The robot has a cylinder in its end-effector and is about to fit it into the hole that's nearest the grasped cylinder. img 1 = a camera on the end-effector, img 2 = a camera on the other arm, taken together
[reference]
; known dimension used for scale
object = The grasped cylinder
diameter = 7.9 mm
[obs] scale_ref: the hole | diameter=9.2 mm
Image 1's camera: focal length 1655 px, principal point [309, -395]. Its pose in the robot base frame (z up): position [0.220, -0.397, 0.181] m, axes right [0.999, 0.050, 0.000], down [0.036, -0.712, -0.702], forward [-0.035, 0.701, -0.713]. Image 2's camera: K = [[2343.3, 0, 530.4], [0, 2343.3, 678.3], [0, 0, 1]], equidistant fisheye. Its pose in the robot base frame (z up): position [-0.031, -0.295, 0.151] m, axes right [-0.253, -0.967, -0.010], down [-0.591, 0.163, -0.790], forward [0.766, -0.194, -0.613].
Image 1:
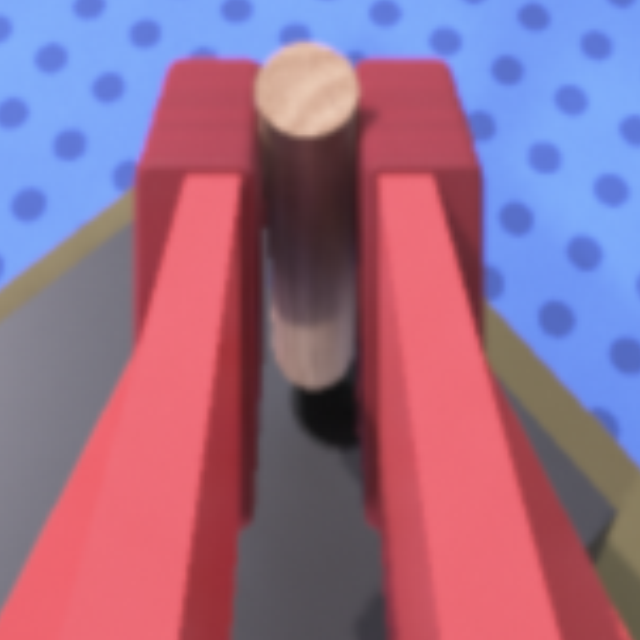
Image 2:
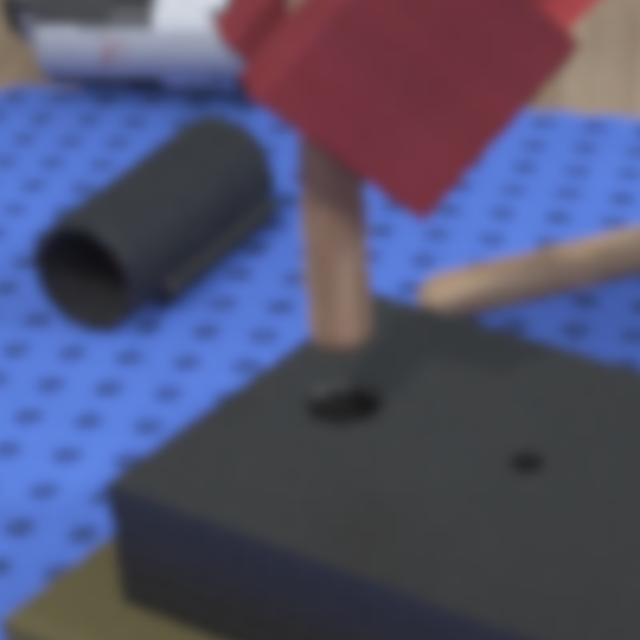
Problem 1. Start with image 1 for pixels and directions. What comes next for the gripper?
Shift the cylinder 2.9 mm to the right. Then guide it straight in.
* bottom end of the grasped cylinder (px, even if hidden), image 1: [313, 359]
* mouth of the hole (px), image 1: [341, 398]
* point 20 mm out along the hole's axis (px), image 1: [343, 323]
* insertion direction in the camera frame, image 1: [0.00, 0.70, 0.71]
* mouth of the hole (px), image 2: [344, 402]
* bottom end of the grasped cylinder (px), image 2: [341, 348]
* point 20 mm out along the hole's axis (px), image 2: [335, 262]
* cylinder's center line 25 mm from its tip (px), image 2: [331, 166]
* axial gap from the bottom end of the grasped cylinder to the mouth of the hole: 9.5 mm
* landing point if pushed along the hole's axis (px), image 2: [345, 414]
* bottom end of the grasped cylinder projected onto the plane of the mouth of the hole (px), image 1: [313, 393]
